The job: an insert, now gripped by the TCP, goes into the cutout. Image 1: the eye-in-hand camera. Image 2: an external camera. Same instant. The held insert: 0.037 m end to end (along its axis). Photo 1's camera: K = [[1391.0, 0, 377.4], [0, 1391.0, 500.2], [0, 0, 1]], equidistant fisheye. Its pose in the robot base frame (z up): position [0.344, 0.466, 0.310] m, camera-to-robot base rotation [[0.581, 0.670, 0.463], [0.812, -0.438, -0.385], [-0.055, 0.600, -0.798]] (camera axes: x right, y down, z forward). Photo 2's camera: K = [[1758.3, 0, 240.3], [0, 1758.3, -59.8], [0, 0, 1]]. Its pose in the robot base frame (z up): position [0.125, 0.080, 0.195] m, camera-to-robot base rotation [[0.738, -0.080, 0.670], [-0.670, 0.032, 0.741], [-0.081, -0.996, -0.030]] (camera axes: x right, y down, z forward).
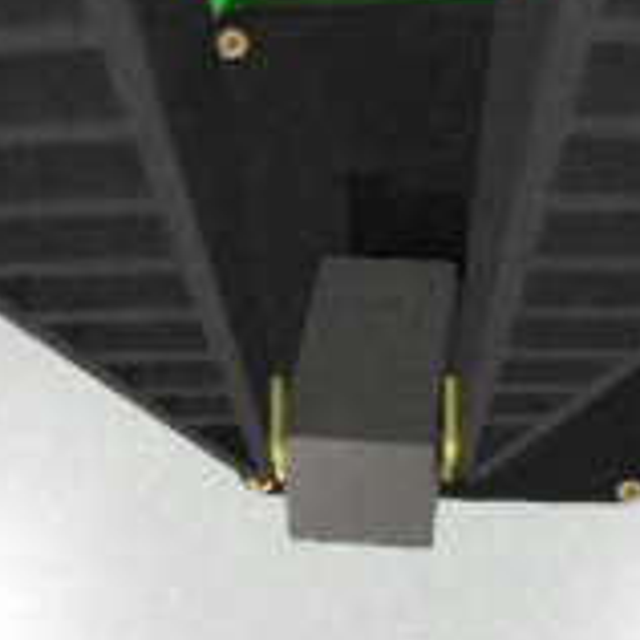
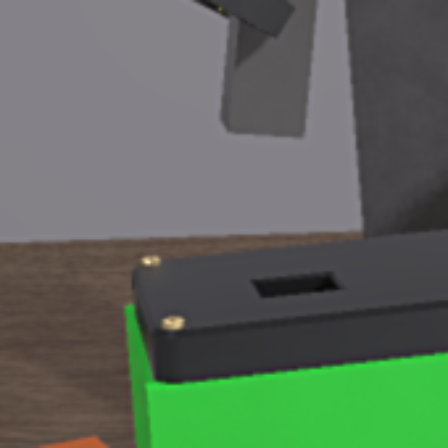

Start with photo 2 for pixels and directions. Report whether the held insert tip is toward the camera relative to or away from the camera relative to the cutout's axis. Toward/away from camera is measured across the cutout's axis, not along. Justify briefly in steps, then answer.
Photo 2: tip at (261, 128), cutout at (297, 284)
Photo 1: tip at (390, 311), cutout at (408, 229)
Let g be the gap along the axis, d the offset away from photo 2's camera, and s the offset to the right in photo 2
s ≈ -5.9 mm
In photo 2 it looks 38.7 mm out along the axis: 0.97 g + 0.22 d = 38.7
In photo 1 it looks -1.6 mm across the axis (right is positive): 1.0 d - 0.06 s = -1.6
Solving: g = 40.3 mm, d = -2.0 mm
Final answer: toward
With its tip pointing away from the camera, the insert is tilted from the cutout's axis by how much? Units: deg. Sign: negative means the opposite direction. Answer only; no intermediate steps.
2
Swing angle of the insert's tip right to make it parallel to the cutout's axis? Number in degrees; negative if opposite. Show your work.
Tip at (261, 128)
20 mm back along its center line: (268, 49)
If it were straight, that would be at (254, 48)
The difference has a component of 13.9 px right
At about 4.02 px/mm, that's 13.9 / 4.02 = 3.5 mm
Its back end leans asin(3.5 / 20) = 10° that way, so its tip points left
Final answer: 10
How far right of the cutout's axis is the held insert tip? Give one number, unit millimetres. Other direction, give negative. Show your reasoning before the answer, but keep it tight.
Tip at (261, 128), cutout at (297, 284)
Gap along the axis ≈ 40.2 mm
Pushed straight in, it lands at (274, 288)
Its miss has a component of 23.7 px left
Scale that way ≈ 3.99 px/mm
Offset = 23.7 / 3.99 = 5.9 mm
Final answer: -5.9
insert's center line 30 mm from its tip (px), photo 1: (364, 456)
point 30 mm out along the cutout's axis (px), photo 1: (401, 314)
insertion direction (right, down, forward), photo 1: [0.06, -0.60, 0.80]
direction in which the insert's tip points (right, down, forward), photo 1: [0.12, -0.72, 0.68]
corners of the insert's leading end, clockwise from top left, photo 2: (219, 119), (292, 124), (304, 138), (228, 133)
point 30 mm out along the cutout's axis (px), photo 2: (288, 166)
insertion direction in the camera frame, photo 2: [0.08, 1.00, 0.03]
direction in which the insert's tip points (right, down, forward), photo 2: [-0.09, 0.99, 0.07]
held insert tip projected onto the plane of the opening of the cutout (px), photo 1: (401, 196)
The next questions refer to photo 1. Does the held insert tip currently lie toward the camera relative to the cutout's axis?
yes
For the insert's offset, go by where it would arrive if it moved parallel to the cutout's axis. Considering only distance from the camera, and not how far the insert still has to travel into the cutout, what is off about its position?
It is too close to the camera
